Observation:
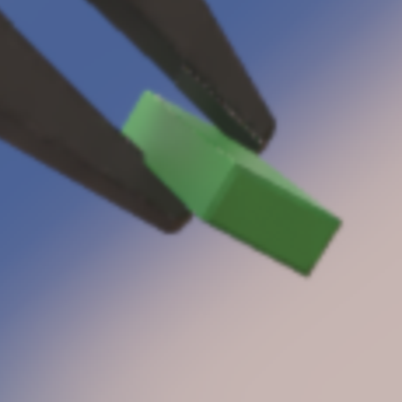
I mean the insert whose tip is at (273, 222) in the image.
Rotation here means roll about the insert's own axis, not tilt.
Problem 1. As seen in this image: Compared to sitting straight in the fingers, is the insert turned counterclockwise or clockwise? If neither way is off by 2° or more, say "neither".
Counterclockwise
